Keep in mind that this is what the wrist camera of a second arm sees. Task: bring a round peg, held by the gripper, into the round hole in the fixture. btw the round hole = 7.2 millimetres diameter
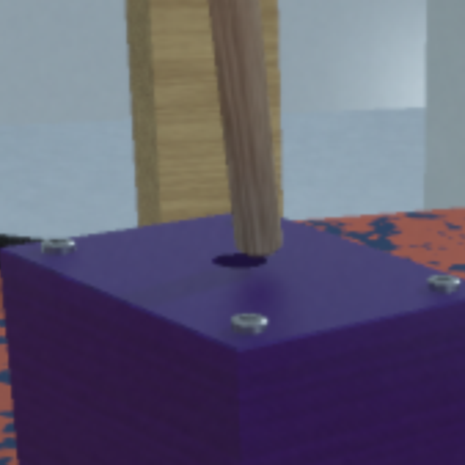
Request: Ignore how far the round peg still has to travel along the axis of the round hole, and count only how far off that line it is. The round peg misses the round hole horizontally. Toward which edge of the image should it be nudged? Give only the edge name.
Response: left
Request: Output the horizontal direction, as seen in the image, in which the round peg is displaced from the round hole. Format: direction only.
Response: right
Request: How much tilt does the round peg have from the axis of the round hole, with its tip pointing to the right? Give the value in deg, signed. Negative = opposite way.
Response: 4
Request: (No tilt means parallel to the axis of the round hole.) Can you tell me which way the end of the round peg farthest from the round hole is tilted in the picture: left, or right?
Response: Left
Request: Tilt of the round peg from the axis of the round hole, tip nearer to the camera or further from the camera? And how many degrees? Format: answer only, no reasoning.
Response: further, 11°
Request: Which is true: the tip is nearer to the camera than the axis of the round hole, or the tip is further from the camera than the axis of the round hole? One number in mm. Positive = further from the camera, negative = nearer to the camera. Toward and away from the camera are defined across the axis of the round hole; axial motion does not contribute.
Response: -2.1
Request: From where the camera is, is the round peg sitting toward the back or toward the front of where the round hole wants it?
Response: front
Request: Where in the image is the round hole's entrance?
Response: (239, 260)
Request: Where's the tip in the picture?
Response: (259, 250)
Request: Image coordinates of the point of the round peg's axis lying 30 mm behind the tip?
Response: (236, 23)
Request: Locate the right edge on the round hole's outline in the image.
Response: (267, 260)
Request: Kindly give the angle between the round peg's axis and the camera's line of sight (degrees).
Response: 65°
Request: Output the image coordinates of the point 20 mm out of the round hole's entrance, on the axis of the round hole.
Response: (234, 106)
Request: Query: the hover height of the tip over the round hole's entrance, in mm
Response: 1.9 mm
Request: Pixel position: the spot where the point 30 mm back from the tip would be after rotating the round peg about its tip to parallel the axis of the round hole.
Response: (252, 12)
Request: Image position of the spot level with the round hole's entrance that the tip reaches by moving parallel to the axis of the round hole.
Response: (260, 265)
